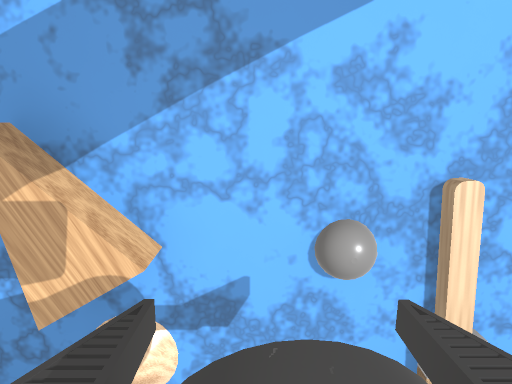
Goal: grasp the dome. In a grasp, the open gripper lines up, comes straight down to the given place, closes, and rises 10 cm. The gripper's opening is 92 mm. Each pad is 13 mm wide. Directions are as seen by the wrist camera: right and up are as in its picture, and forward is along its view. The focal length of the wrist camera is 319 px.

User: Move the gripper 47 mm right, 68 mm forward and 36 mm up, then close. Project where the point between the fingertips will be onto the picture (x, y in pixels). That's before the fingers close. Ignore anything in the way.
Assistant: [349, 209]

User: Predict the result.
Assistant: The fingers miss it, and close on air.

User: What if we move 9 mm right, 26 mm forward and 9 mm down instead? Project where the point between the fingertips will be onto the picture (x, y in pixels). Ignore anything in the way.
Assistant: [291, 312]

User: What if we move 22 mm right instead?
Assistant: [334, 315]

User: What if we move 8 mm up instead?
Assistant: [276, 293]

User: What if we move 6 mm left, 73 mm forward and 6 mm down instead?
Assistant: [259, 279]

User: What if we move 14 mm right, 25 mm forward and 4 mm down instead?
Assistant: [304, 301]

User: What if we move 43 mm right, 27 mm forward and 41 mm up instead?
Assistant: [364, 203]
